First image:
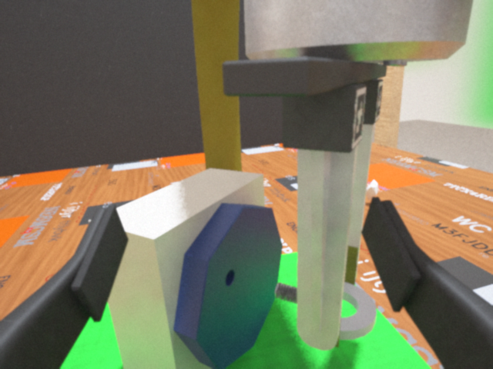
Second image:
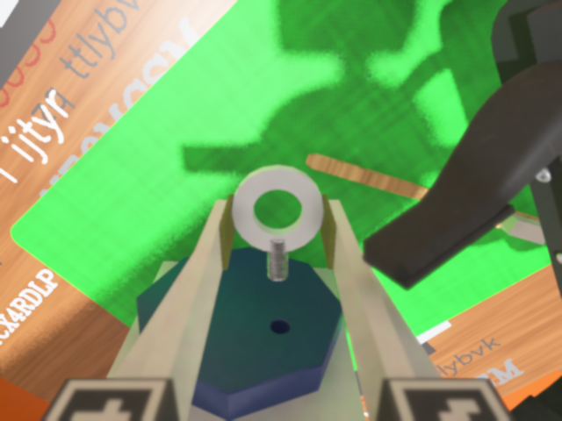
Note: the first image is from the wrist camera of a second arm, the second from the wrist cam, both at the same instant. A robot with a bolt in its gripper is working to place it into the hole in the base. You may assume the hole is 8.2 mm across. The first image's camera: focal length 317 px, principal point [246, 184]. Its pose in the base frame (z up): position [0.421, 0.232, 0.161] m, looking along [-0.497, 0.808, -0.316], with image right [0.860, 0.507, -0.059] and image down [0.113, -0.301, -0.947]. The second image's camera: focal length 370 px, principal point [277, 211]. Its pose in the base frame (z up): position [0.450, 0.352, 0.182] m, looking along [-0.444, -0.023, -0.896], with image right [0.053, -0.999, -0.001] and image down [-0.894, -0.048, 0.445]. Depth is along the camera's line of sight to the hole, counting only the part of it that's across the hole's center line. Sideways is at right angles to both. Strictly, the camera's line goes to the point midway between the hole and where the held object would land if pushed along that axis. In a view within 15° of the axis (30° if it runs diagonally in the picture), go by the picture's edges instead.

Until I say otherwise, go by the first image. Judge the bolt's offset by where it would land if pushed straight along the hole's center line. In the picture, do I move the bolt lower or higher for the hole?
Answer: Move it lower in the picture.

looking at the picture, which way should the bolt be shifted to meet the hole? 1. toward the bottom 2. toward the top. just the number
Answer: 1

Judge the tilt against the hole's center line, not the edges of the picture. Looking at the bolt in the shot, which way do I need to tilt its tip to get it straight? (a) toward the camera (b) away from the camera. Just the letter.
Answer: b

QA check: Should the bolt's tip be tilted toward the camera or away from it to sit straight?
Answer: The tip should be tilted 3° away from the camera.

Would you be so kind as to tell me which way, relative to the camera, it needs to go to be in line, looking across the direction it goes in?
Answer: Toward the camera

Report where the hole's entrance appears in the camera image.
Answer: [230, 278]

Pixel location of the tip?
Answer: [277, 289]

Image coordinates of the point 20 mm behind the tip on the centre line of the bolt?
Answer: [318, 301]

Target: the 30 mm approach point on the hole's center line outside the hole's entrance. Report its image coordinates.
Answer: [283, 294]

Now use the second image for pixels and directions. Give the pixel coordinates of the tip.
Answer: [277, 275]

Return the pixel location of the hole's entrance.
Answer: [280, 326]

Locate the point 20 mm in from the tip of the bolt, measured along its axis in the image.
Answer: [277, 230]

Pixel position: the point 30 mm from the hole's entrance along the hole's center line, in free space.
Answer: [284, 267]

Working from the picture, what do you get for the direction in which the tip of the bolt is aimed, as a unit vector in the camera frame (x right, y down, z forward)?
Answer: [0.00, 0.91, 0.42]

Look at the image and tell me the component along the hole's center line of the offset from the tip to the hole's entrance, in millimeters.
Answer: 26

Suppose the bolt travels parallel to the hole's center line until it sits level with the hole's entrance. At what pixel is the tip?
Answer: [274, 325]

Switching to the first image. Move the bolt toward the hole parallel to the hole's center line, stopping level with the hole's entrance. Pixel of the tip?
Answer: [232, 276]
